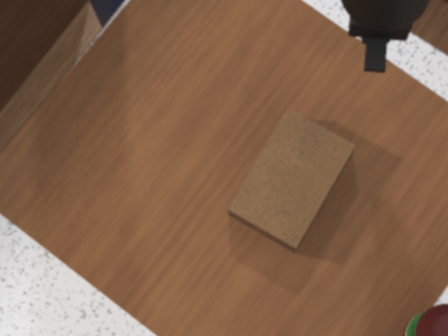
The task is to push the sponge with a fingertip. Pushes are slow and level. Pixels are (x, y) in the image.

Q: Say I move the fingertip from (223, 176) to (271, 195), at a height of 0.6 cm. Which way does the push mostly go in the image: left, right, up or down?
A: right

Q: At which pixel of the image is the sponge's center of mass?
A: (291, 180)

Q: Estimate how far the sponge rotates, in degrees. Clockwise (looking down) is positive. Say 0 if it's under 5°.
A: -25
